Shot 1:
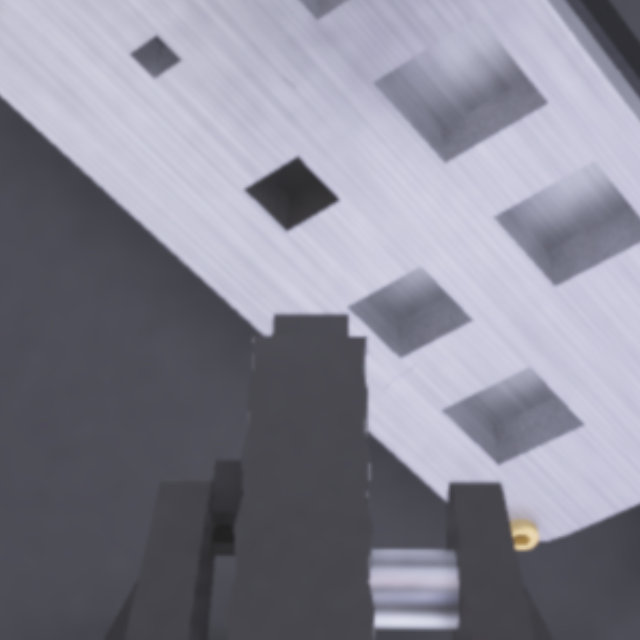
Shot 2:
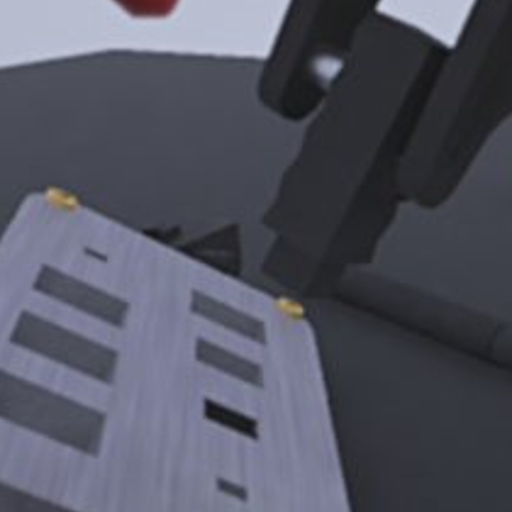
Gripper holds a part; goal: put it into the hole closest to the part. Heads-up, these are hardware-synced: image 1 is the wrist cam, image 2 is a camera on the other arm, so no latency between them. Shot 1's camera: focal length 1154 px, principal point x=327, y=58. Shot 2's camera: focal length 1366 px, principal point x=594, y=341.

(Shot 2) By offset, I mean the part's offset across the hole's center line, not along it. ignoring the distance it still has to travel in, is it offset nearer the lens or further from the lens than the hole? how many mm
further from the lens, 4 mm
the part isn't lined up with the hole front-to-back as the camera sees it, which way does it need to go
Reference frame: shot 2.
forward, toward the camera
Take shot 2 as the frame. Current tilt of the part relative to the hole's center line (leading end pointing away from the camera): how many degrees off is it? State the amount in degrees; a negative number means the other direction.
2
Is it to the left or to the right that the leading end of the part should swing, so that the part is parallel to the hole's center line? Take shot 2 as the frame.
Left
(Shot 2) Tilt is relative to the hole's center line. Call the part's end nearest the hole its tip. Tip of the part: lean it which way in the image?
Left
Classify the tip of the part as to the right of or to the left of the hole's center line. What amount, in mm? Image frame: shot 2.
1 mm left
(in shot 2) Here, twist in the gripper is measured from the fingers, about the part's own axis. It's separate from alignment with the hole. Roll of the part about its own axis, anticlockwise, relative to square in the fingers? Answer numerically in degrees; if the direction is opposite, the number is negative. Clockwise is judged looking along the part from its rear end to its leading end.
0
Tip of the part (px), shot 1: x=311, y=340
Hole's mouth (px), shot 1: x=292, y=194
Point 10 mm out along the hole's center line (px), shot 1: x=288, y=248
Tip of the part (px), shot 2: x=294, y=285
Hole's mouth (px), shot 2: x=230, y=418
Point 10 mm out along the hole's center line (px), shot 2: x=262, y=362
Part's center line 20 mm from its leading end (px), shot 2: x=355, y=168
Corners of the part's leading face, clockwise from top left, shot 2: x=260, y=271, x=289, y=272, x=328, y=298, x=300, y=298
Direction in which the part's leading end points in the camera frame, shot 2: [-0.49, 0.85, 0.20]
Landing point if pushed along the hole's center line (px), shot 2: x=227, y=407
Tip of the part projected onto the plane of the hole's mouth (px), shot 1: x=316, y=213
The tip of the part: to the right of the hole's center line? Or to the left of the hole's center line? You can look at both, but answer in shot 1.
Right
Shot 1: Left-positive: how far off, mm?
-3 mm
